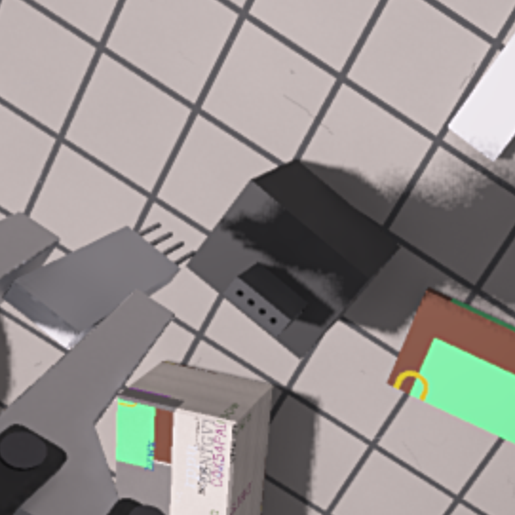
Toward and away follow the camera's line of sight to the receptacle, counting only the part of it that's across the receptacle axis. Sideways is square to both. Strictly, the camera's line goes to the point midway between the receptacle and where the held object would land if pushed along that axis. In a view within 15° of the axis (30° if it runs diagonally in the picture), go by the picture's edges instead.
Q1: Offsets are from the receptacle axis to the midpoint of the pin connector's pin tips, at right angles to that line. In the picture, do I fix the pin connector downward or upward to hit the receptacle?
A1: Fix it downward in the picture.
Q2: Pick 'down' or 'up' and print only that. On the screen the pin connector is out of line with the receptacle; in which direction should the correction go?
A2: down
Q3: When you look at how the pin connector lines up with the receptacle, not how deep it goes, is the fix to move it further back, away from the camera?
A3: No
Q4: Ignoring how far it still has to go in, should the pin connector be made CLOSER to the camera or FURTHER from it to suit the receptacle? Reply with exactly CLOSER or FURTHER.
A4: CLOSER
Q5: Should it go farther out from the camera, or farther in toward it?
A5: Farther in toward the camera, 4.7 mm.
